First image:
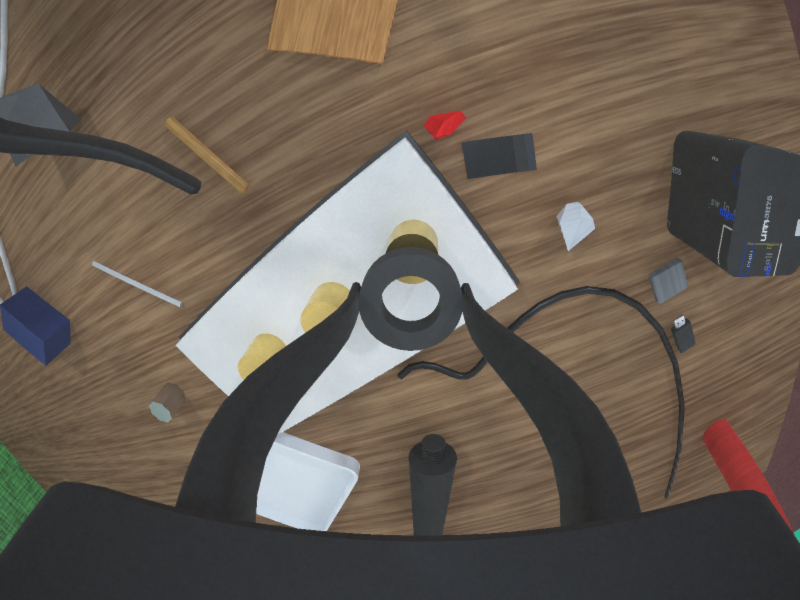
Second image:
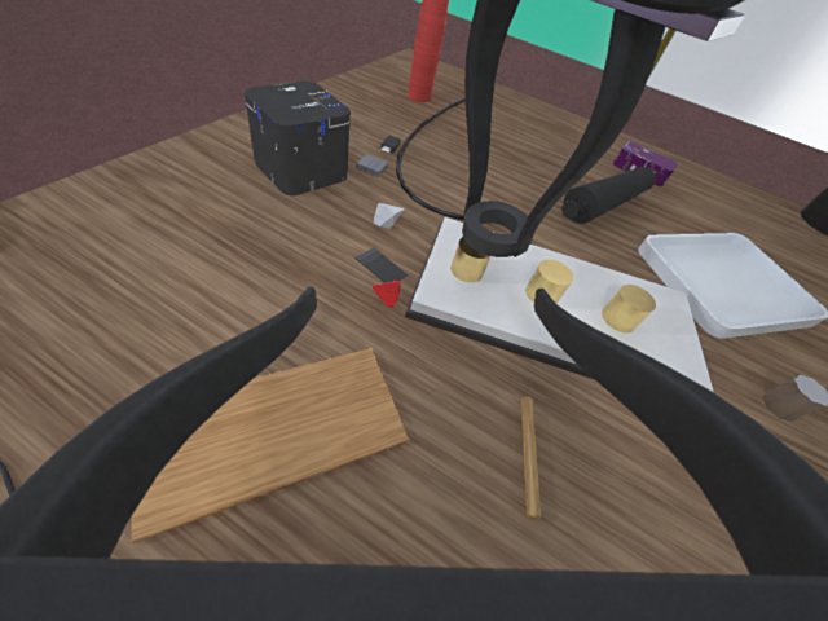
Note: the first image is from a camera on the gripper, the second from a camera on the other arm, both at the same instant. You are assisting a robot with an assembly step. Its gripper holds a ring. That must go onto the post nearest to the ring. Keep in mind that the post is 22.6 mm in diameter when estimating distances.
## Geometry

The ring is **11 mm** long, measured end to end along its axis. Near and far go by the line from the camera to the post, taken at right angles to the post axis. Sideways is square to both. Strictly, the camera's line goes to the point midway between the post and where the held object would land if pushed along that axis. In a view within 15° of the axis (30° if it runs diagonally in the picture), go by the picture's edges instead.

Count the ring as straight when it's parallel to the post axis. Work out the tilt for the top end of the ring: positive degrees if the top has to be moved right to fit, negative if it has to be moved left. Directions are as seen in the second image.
+4°

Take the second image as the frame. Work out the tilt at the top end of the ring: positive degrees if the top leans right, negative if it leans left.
-4°

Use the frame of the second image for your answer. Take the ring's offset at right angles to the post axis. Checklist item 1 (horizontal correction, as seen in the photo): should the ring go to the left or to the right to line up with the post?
Left

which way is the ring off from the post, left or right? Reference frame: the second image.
right

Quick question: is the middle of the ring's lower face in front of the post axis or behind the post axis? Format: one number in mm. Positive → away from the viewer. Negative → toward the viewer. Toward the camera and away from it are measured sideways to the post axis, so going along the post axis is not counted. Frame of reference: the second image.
+11.8

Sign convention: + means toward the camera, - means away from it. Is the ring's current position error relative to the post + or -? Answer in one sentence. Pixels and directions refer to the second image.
The error is -.

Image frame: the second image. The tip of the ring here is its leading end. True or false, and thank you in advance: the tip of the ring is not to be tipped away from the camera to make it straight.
True

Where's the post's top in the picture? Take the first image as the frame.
[411, 259]

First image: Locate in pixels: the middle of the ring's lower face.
[410, 294]

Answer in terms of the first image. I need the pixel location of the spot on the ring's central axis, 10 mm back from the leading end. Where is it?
[410, 304]

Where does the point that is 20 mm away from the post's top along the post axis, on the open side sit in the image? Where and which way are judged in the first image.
[409, 279]

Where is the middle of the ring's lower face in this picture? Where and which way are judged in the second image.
[494, 235]

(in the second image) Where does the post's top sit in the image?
[476, 246]

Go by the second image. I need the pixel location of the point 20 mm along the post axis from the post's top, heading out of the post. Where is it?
[485, 220]

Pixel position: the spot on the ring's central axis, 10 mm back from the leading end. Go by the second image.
[498, 222]

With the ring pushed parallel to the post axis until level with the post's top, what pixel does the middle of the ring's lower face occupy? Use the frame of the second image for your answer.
[492, 240]

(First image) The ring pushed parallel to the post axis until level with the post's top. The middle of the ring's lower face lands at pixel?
[411, 290]

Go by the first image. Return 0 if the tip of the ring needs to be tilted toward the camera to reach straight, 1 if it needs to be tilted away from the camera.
0

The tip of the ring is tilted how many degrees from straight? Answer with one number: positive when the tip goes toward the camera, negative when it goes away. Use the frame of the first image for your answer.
-5°
